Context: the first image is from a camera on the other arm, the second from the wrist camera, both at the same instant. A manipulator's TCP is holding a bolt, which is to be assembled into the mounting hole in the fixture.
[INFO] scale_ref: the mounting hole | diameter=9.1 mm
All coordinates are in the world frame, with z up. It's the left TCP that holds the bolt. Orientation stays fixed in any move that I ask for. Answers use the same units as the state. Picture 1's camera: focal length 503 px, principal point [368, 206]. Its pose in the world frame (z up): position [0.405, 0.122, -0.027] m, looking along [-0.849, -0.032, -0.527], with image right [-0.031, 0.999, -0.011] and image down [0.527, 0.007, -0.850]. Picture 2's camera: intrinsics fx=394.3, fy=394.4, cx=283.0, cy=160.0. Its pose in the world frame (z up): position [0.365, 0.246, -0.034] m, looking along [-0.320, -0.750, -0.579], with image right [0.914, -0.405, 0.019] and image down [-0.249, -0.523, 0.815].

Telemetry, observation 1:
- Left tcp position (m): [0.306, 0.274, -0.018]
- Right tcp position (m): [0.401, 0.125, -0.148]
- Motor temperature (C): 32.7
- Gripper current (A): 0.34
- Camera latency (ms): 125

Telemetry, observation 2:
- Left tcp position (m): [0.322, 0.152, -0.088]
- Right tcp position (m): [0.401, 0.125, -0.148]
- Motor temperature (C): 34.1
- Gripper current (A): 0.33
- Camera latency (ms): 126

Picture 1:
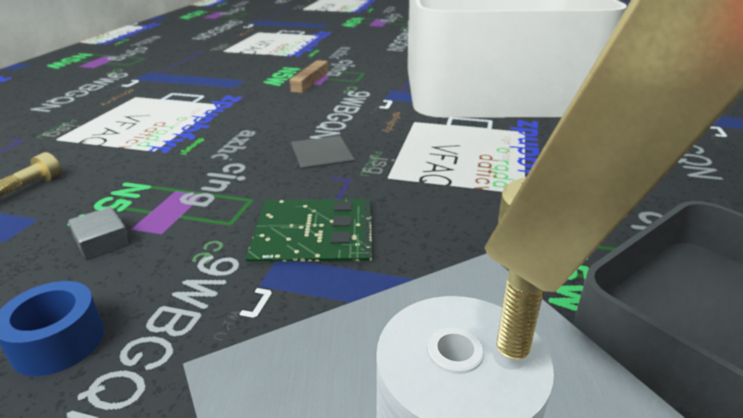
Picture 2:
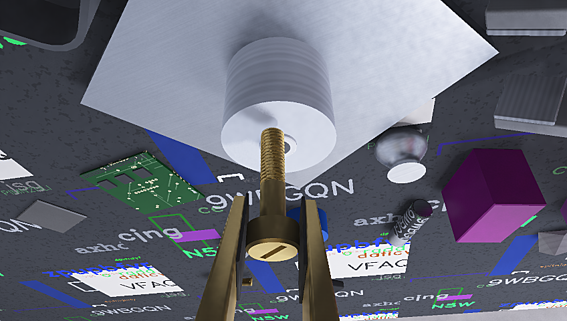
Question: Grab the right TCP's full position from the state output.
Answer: [0.401, 0.125, -0.148]
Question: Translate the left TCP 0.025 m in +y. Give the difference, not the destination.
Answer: [0.000, 0.025, 0.000]
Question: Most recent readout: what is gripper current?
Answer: 0.33 A
